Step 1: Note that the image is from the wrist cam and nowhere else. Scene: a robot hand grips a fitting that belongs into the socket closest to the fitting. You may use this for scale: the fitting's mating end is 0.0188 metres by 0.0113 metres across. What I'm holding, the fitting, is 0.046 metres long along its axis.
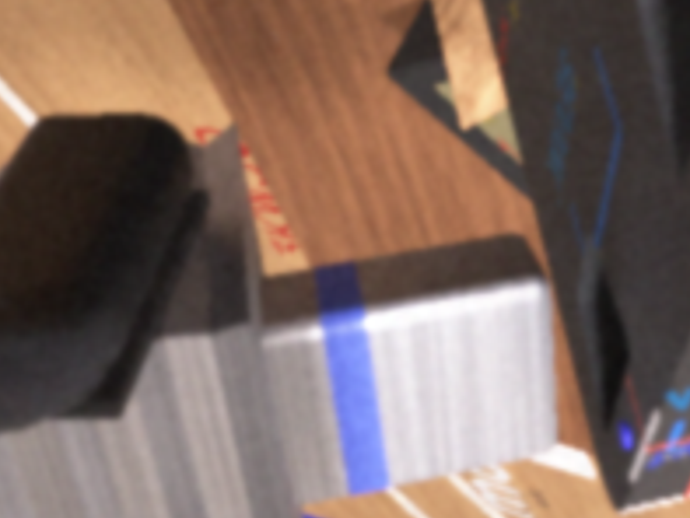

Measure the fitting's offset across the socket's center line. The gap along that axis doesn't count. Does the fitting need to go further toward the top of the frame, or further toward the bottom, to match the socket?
Further toward the bottom

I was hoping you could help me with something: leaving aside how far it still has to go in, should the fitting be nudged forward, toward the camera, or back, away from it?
forward

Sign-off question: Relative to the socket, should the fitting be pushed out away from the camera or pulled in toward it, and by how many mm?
In toward the camera, 3.6 mm
